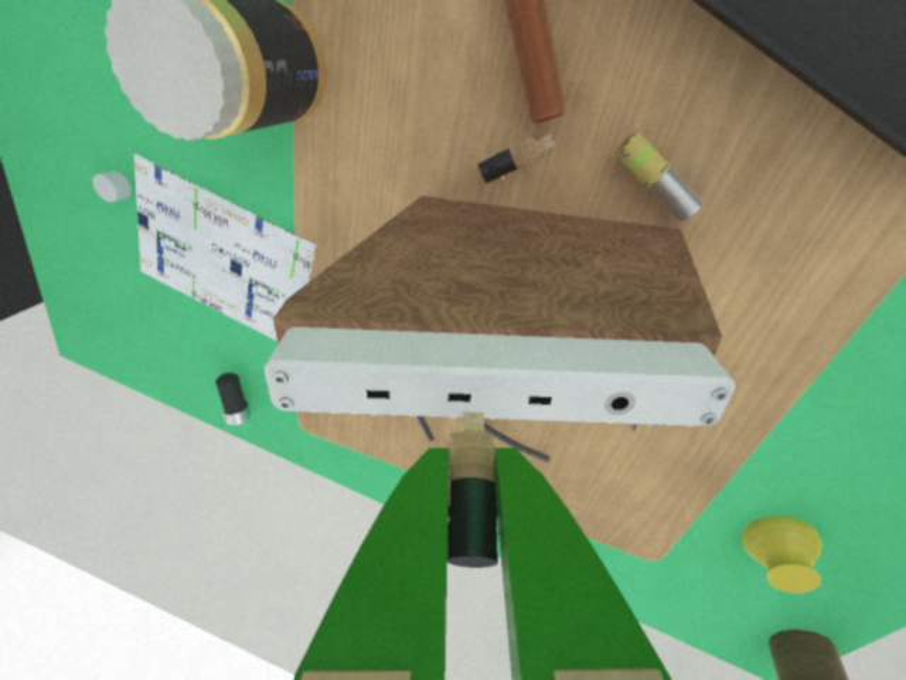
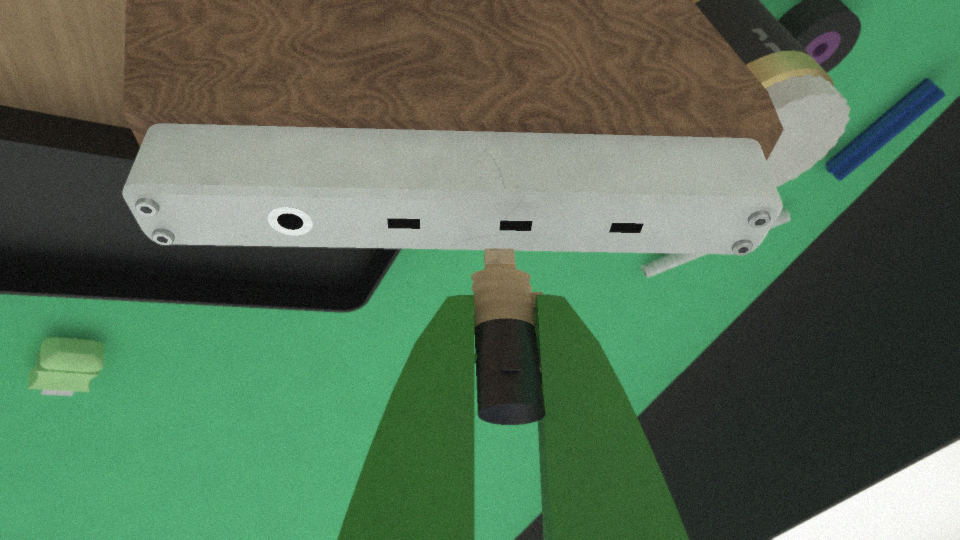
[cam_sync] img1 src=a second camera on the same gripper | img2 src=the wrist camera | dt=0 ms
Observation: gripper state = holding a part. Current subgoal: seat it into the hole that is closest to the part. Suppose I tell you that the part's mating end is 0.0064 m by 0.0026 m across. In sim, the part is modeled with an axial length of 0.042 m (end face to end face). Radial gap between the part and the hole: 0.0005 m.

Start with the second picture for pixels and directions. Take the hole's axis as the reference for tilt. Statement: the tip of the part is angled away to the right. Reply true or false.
false

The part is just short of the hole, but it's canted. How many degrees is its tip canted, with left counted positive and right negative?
+2°

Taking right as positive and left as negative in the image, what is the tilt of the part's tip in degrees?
-2°

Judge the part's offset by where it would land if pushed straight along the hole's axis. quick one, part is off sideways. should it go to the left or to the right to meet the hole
to the right

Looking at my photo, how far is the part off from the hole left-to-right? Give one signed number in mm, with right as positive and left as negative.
-4.1 mm

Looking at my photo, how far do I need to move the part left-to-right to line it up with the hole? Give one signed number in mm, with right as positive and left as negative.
+4.1 mm

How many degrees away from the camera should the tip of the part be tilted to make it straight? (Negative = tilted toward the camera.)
-10°
